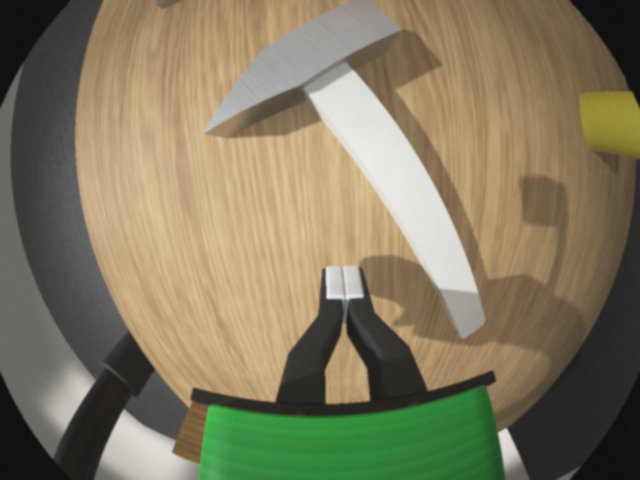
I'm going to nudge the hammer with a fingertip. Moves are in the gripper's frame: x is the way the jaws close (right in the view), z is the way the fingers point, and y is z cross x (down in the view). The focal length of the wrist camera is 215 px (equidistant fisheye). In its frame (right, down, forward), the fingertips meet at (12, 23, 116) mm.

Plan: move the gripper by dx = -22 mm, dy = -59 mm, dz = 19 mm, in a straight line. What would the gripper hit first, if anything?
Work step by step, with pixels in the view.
Path of the gripper's tip: (341, 282) to (295, 164)
Height above the table: 15 mm to 15 mm
Nothing is in the way.
Answer: Nothing

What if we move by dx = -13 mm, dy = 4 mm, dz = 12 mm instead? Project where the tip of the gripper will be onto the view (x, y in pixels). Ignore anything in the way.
(318, 271)

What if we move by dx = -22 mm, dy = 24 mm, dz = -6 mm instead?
(305, 315)

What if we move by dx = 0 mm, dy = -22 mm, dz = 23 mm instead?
(339, 225)
